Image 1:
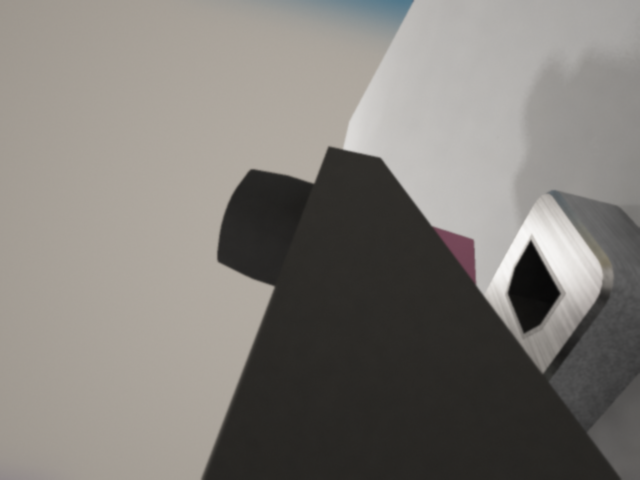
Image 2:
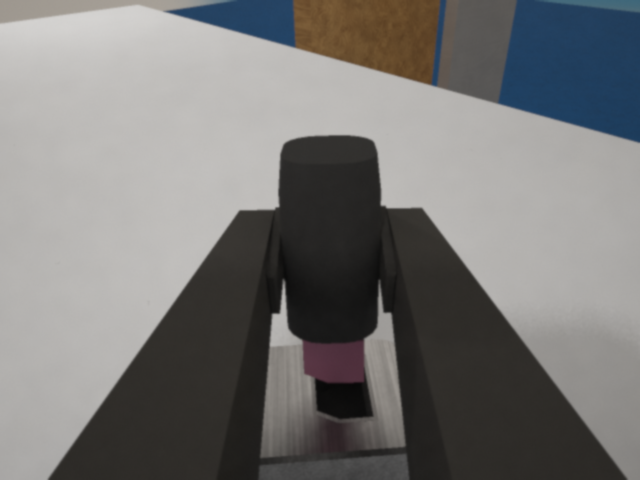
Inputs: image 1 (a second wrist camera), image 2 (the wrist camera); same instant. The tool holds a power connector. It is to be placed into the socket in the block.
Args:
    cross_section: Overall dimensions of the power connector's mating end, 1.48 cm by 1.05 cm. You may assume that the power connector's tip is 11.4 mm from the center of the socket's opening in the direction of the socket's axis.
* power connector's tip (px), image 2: [333, 355]
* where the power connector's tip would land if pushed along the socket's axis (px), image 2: [333, 395]
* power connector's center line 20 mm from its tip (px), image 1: [347, 251]
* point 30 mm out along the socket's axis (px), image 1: [356, 249]
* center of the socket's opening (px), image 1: [529, 289]
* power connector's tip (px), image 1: [463, 289]
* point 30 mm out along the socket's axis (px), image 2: [341, 270]

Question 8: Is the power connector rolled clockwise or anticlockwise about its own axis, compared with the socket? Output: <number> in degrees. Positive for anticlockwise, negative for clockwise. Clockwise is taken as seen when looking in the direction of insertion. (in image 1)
-5

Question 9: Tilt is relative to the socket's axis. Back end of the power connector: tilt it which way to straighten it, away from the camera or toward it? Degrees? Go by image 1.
Toward the camera, 7°

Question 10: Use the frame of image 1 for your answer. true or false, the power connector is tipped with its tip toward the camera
true

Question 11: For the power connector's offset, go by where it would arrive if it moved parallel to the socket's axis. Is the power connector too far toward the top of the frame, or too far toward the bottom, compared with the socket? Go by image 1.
Too far toward the bottom
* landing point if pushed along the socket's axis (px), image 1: [528, 304]

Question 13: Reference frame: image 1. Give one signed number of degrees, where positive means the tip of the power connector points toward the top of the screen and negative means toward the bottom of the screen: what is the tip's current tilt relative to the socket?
-5

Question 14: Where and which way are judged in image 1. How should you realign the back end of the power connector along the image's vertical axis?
Tilt it down
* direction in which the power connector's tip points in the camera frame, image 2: [0.03, 0.90, 0.43]
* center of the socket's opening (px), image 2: [341, 387]
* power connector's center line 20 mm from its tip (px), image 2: [331, 261]

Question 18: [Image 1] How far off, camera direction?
0.6 mm too close to the camera.

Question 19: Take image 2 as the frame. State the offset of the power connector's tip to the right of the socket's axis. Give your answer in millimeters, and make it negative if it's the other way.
-1.6

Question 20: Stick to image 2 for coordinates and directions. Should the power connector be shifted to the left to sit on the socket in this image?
No
